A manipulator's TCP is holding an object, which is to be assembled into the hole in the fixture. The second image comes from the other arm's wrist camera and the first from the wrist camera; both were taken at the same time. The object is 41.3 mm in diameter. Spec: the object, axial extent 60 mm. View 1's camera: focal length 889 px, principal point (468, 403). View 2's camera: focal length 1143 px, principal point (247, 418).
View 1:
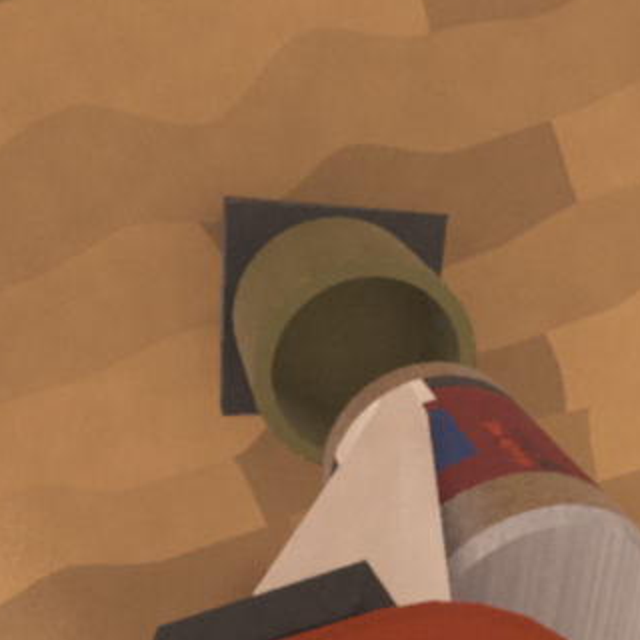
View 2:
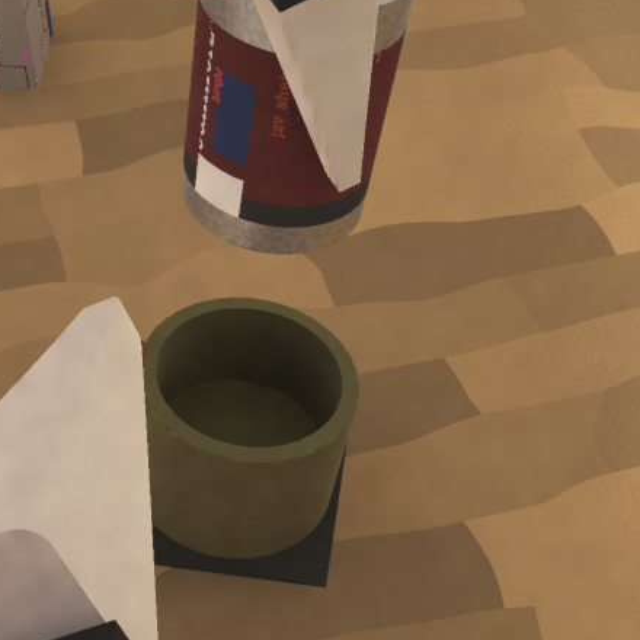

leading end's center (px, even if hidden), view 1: (423, 455)
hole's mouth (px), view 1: (369, 369)
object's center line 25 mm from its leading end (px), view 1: (463, 517)
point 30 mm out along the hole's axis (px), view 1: (400, 419)
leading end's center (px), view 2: (271, 201)
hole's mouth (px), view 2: (249, 374)
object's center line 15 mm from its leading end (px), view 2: (280, 145)
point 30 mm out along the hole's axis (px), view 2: (264, 290)
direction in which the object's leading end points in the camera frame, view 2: [-0.12, 0.67, 0.74]
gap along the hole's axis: 53.9 mm
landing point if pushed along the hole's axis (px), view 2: (243, 363)
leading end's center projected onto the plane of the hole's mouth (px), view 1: (361, 357)
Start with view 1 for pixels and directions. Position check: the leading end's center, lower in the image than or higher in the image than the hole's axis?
higher
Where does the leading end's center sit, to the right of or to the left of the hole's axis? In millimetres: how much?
1.8 mm left
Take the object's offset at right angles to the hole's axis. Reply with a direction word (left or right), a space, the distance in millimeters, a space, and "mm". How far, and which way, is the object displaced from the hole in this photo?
left 1.8 mm
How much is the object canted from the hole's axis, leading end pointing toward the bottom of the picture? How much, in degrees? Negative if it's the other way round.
1
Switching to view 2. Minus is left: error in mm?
-2.1 mm
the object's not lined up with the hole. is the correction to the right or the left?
to the right
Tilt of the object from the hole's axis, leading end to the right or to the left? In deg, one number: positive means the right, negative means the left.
0
